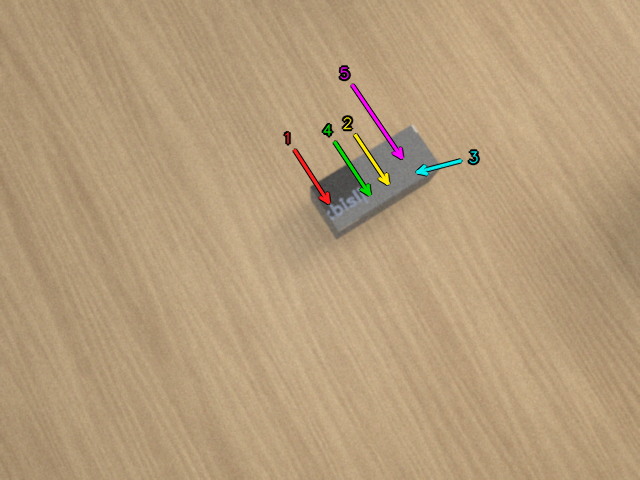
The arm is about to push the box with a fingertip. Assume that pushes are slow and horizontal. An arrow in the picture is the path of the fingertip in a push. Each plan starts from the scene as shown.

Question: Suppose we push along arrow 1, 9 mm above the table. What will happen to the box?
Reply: It slides, and turns counterclockwise by about 25° (seen from above).

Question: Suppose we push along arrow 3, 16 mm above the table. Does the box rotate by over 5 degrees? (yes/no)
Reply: no
